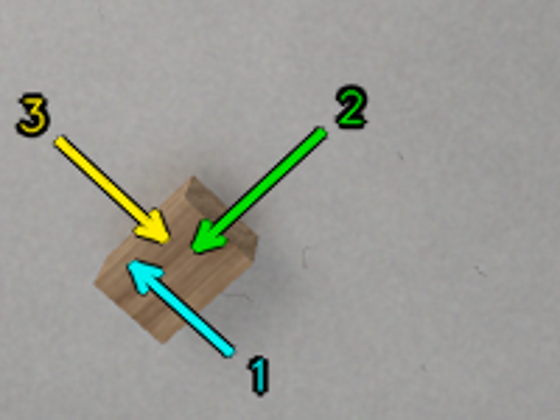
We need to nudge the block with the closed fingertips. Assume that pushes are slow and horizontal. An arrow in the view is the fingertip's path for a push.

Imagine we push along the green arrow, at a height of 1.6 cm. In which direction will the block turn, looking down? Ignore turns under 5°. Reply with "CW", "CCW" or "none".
none
